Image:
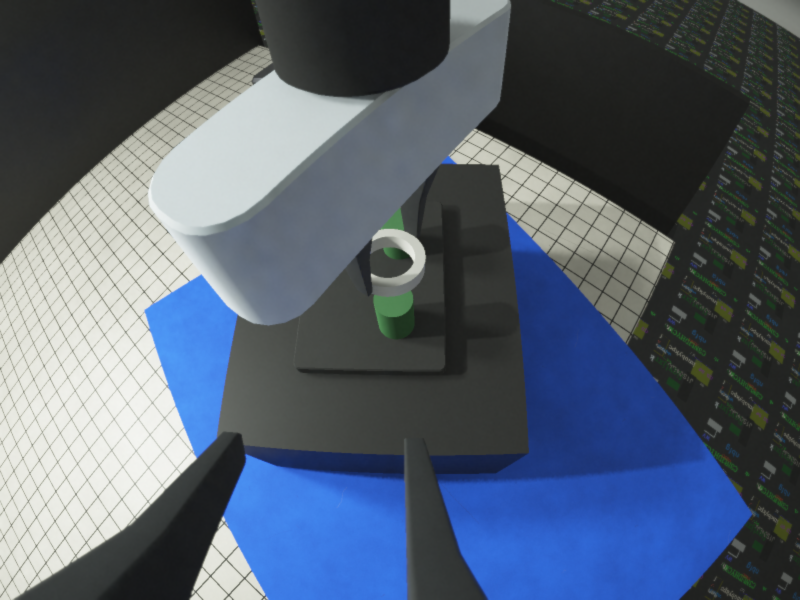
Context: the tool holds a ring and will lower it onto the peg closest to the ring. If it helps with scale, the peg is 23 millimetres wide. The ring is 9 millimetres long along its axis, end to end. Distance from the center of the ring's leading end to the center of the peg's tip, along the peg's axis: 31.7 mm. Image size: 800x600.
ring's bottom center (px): (389, 267)
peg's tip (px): (393, 299)
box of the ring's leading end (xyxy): [353, 240, 424, 296]
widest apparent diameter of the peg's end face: 40 px
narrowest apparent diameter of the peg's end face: 35 px
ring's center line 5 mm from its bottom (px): (388, 261)
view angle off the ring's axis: 37.0°
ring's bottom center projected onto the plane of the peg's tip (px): (393, 296)

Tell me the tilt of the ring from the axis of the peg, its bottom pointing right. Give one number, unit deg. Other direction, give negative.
-2.6
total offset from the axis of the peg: 1.7 mm
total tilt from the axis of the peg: 5.0°
